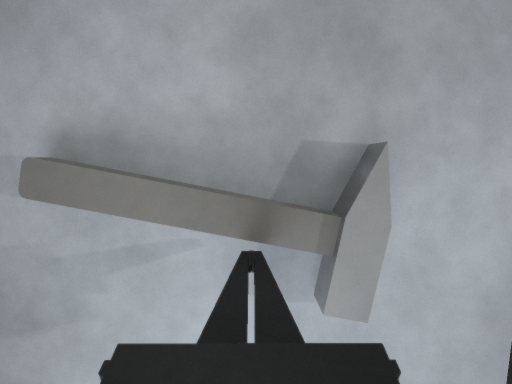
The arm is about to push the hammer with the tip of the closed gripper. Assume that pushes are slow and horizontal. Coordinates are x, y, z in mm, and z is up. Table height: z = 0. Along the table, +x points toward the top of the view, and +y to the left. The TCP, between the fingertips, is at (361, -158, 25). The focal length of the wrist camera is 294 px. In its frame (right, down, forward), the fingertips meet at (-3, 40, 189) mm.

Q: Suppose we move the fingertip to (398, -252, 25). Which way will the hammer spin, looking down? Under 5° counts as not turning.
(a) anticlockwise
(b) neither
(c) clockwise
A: c

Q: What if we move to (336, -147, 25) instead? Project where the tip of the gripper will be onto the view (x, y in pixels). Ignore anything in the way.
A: (234, 291)
